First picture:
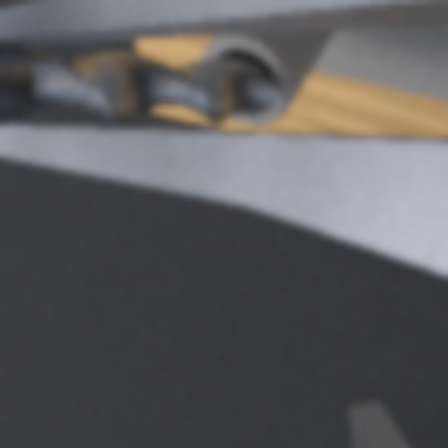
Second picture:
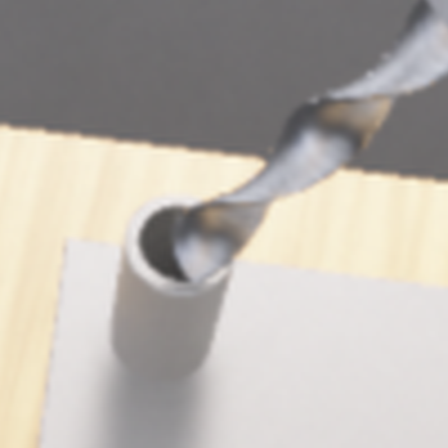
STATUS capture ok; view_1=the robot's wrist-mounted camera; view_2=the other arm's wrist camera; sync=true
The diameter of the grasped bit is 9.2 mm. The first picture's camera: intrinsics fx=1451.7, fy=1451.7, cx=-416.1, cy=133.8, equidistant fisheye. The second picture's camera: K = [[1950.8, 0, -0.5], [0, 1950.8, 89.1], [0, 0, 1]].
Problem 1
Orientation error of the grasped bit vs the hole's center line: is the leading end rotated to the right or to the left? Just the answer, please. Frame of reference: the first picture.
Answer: right
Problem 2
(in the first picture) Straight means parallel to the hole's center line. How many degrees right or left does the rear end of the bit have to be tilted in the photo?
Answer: 26° right.
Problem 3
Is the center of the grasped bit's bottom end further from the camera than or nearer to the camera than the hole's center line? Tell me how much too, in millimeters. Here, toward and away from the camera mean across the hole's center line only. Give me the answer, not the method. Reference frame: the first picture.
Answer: 2.3 mm nearer
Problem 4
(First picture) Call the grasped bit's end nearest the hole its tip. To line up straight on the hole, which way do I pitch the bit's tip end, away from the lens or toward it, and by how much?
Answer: Toward the lens, 21°
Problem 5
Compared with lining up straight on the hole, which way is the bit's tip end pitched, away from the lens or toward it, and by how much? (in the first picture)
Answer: Away from the lens, 21°
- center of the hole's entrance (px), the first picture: (244, 82)
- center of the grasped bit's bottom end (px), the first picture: (256, 94)
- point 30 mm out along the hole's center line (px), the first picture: (162, 200)
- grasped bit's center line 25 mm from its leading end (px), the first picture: (160, 90)
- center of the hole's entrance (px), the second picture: (180, 242)
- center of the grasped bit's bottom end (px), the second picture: (187, 253)
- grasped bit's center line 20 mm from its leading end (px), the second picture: (283, 169)
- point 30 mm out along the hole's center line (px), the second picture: (205, 128)
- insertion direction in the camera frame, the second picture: [-0.02, 0.52, 0.85]
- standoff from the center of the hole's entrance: 3.3 mm
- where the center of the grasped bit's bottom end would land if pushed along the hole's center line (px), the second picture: (185, 264)
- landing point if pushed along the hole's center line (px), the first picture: (264, 82)
